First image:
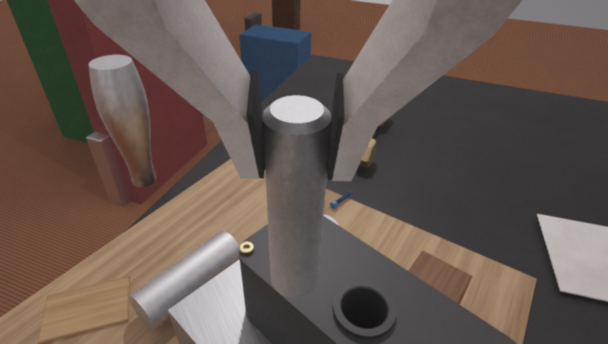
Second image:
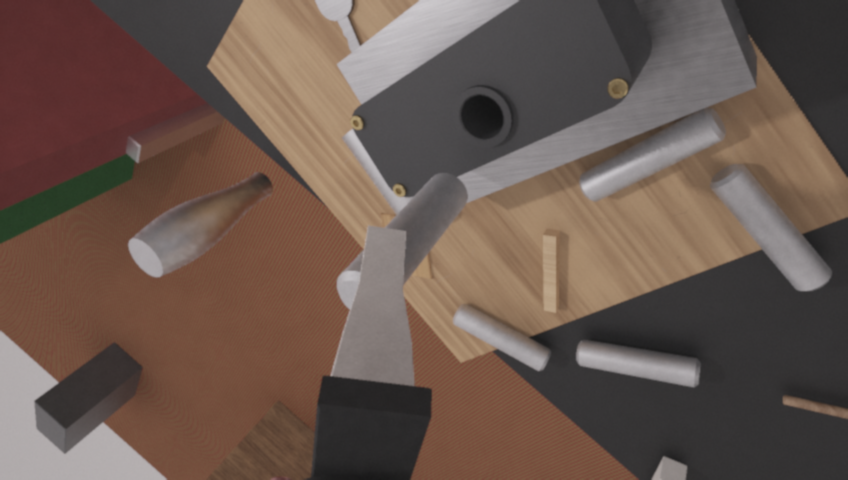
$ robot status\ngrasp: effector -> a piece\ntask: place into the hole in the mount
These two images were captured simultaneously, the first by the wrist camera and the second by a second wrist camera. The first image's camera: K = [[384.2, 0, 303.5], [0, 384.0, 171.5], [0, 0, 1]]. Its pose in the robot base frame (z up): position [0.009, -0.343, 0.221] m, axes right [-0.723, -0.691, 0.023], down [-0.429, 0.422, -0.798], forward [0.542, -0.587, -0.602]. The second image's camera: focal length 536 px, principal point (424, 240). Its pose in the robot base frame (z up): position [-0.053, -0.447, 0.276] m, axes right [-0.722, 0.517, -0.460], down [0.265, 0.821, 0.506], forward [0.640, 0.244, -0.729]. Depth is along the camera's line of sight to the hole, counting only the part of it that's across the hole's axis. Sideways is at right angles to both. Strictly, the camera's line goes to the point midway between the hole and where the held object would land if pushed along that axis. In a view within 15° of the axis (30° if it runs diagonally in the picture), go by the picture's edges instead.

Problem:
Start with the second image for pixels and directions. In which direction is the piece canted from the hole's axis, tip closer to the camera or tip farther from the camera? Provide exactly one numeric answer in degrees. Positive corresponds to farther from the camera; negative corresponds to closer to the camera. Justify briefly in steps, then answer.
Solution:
Tip at (449, 190)
30 mm back along its center line: (416, 228)
If it were straight, that would be at (413, 227)
The difference has a component of 1.3 px closer to the camera
At about 2.07 px/mm, that's 1.3 / 2.07 = 0.6 mm
Its tail end leans asin(0.6 / 30) = 1° that way, so its tip points farther from the camera
Final answer: 1
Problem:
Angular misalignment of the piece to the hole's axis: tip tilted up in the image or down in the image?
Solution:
Up
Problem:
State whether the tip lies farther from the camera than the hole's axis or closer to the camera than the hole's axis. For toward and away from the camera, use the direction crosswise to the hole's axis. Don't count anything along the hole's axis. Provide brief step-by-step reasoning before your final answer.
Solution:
The second image: tip at (449, 190), hole at (481, 118)
The first image: tip at (294, 279), hole at (364, 306)
Let g be the gap along the axis, d the offset away from the second image's camera, and s the offset downward in the second image
s ≈ 11.6 mm
In the second image it looks 27.4 mm out along the axis: 0.5 g + 0.87 d - 0.05 s = 27.4
In the first image it looks -26.0 mm across the axis (right is positive): -0.98 d - 0.19 s = -26.0
Solving: g = 13.7 mm, d = 24.3 mm
Final answer: Farther
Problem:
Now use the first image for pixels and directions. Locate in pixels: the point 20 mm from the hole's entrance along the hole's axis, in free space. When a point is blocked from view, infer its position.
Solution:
(371, 273)
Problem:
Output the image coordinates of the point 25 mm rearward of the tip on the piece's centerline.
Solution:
(295, 233)
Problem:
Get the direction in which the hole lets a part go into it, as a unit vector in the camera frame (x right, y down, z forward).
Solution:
[-0.02, 0.80, 0.60]
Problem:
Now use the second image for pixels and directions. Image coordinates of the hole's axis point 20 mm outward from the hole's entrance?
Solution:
(459, 137)
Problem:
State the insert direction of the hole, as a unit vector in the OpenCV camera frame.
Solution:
[0.46, -0.51, 0.73]
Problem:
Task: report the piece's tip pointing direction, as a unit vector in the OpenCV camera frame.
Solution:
[0.42, -0.52, 0.74]
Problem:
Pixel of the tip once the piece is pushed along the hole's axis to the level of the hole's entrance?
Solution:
(463, 175)
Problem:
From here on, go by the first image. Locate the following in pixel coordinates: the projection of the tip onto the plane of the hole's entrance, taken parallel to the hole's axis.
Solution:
(294, 302)
